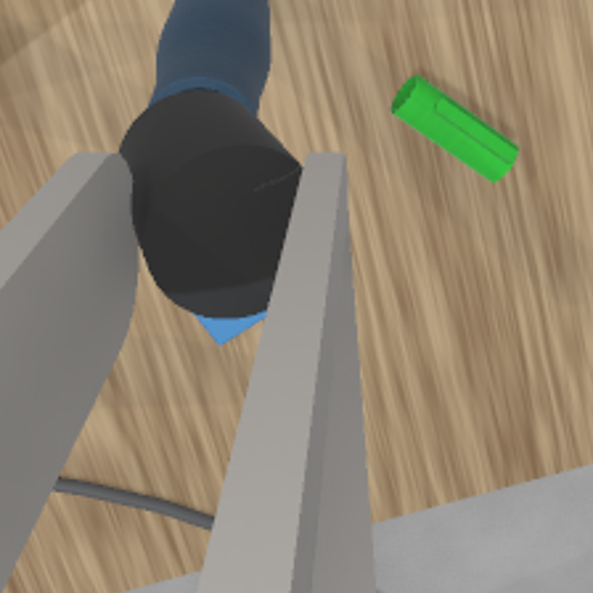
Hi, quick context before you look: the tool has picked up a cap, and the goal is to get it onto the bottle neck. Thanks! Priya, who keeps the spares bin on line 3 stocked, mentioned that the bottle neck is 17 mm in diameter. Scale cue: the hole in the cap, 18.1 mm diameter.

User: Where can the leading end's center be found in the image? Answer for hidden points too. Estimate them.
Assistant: [195, 164]
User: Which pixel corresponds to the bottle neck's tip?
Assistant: [200, 133]
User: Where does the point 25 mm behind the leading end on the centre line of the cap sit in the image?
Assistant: [235, 229]
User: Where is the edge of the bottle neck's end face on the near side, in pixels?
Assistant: [210, 78]
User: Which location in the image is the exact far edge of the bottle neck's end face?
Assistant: [191, 186]
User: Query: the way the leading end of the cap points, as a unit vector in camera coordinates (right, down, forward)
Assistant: [-0.36, -0.25, 0.90]
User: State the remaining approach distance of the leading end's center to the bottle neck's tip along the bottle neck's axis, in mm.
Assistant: 14.1 mm
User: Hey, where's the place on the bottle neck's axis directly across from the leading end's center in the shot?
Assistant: [194, 164]
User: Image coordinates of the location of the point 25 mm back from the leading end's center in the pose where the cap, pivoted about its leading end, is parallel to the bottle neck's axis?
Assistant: [182, 238]
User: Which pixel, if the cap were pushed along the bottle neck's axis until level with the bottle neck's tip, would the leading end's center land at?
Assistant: [200, 133]
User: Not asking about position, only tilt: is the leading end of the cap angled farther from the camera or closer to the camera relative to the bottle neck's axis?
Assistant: farther
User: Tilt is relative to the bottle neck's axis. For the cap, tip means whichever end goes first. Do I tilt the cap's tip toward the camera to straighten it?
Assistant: Yes.
